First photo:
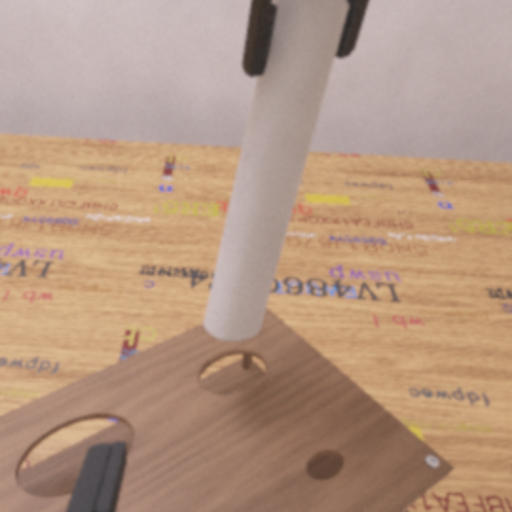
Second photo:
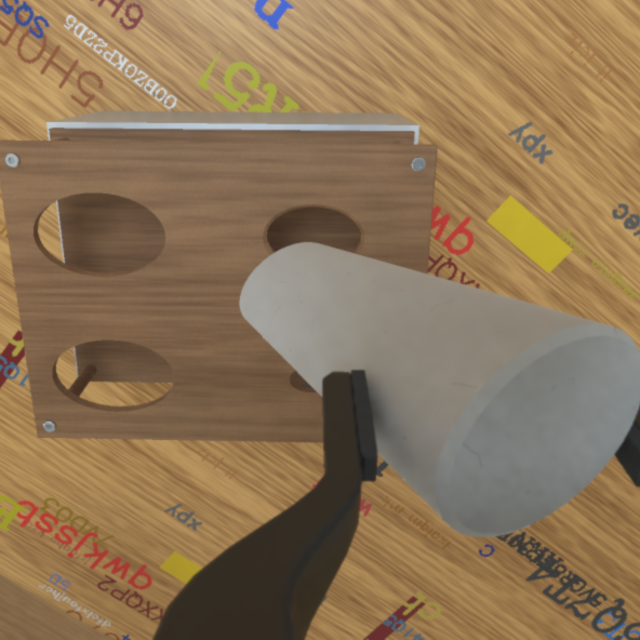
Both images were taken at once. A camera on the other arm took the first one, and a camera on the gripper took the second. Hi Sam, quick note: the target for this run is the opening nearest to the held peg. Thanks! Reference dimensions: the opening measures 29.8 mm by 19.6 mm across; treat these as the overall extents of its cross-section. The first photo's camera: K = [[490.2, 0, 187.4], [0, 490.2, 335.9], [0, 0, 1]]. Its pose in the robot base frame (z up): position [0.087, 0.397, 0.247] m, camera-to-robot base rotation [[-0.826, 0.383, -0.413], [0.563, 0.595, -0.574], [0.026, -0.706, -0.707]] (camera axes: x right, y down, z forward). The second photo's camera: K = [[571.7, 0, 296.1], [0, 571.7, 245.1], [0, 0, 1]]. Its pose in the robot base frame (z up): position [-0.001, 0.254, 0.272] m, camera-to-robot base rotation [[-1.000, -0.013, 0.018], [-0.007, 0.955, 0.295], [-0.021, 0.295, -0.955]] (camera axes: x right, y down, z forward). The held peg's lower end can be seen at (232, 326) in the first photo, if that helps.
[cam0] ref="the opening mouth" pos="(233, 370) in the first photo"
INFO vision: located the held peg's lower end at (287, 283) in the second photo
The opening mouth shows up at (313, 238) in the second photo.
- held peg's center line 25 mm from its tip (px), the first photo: (249, 255)
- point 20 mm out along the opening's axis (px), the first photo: (238, 334)
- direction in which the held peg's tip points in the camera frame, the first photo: [-0.18, 0.89, 0.42]
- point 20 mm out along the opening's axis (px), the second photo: (314, 258)
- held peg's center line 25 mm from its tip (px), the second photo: (320, 302)
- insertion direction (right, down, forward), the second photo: [0.02, -0.30, 0.96]
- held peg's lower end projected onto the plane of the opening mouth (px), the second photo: (291, 248)
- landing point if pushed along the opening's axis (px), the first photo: (225, 383)
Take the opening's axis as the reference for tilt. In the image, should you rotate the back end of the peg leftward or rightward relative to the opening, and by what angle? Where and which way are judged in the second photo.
Leftward, 18°
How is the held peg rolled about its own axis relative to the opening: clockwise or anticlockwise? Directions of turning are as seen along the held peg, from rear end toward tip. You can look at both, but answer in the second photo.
anticlockwise
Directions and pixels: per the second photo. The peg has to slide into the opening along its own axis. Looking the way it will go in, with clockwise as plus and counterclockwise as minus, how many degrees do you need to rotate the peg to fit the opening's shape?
+31°
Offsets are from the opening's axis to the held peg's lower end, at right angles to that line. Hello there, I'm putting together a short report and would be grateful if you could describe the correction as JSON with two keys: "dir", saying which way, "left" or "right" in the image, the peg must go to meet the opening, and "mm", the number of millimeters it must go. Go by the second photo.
{"dir": "right", "mm": 7}
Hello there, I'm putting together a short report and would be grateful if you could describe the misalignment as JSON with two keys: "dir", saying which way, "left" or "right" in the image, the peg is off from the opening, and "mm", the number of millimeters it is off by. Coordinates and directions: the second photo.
{"dir": "left", "mm": 7}
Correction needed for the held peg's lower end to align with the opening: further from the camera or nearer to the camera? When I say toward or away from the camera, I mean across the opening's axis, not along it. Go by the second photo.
nearer
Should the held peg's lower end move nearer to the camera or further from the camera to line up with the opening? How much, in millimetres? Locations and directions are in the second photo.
4 mm nearer
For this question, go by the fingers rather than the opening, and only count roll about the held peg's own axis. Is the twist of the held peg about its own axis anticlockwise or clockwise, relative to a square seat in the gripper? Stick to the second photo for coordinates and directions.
anticlockwise
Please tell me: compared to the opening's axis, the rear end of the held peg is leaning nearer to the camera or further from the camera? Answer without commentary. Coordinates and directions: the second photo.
nearer
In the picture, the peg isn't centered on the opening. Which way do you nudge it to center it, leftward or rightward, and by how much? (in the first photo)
Rightward, 3 mm
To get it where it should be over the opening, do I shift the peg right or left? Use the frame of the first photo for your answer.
right
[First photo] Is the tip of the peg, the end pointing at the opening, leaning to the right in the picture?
No
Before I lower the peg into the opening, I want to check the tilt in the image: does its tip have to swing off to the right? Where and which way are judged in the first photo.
Yes
